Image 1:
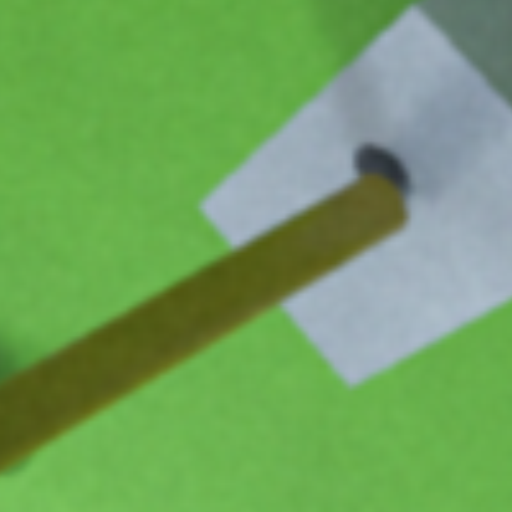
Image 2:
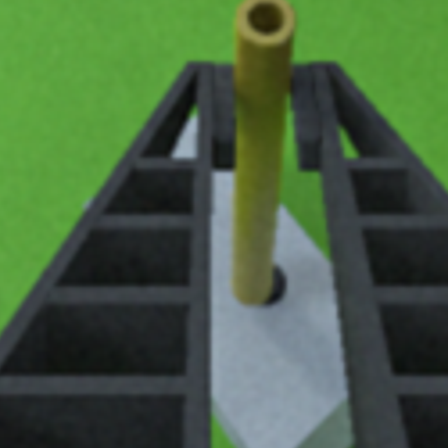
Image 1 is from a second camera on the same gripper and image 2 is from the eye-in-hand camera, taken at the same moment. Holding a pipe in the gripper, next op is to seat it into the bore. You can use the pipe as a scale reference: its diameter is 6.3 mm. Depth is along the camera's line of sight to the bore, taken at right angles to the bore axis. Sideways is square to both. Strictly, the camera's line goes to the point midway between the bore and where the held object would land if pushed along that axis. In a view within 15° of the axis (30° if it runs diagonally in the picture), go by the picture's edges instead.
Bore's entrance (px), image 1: (381, 174)
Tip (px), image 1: (380, 203)
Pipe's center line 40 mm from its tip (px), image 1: (65, 388)
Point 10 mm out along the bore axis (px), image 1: (314, 226)
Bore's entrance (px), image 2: (265, 283)
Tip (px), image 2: (250, 284)
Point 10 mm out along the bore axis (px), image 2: (259, 259)
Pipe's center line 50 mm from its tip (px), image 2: (259, 133)
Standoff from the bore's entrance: 1.9 mm
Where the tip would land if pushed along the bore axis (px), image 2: (252, 289)
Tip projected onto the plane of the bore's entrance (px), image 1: (393, 194)
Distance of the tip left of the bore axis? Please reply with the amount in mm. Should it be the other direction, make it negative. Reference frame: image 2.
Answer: 2.2
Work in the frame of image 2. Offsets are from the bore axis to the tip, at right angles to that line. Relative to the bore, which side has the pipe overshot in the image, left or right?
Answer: Left
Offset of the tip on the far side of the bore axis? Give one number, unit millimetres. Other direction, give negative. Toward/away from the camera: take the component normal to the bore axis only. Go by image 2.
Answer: -0.2
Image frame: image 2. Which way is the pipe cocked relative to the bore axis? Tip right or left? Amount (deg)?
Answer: Left, 7 degrees
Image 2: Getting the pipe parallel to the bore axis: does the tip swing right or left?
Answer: Right
